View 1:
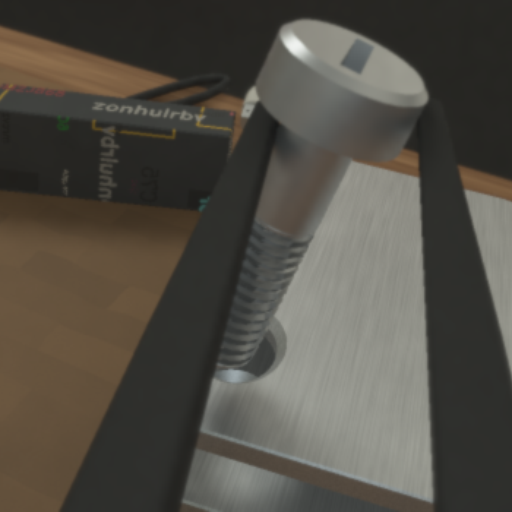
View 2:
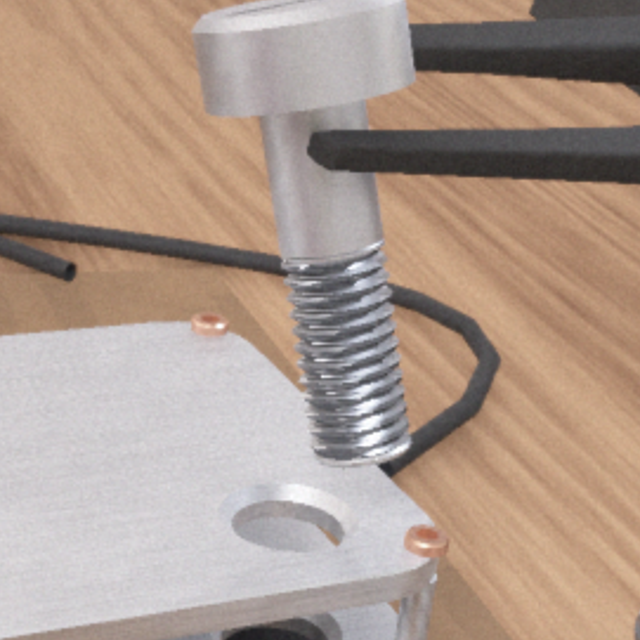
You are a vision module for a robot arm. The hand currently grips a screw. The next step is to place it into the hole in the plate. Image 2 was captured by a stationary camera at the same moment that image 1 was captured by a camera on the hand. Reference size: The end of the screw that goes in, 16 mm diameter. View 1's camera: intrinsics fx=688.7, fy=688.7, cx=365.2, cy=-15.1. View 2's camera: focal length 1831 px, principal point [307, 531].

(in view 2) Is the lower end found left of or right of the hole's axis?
right

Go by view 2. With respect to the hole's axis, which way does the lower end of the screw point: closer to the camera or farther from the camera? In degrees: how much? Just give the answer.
8° closer

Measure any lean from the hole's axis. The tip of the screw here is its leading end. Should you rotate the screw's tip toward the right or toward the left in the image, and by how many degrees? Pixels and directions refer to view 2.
Toward the left, 15°

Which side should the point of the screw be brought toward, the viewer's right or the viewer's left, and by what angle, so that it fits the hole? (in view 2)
The viewer's left, 15°

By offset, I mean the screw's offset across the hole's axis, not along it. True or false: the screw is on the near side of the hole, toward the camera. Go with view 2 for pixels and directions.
False
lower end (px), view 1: [219, 339]
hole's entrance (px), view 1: [239, 341]
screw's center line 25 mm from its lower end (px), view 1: [268, 239]
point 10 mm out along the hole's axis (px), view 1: [243, 306]
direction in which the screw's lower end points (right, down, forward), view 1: [-0.43, 0.89, 0.19]
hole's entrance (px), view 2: [289, 516]
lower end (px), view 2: [362, 451]
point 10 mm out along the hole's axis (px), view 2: [296, 459]
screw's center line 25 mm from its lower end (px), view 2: [339, 293]
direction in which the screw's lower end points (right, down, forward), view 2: [0.15, 0.92, 0.35]
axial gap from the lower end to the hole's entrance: 10.7 mm
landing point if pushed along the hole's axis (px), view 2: [353, 512]
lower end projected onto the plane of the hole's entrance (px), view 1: [214, 378]

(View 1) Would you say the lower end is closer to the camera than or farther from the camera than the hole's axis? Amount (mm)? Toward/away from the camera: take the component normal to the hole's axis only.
9.7 mm closer

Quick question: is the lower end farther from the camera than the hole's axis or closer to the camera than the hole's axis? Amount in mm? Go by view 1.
9.7 mm closer

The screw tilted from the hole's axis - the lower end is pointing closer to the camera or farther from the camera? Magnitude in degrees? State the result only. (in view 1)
6° closer
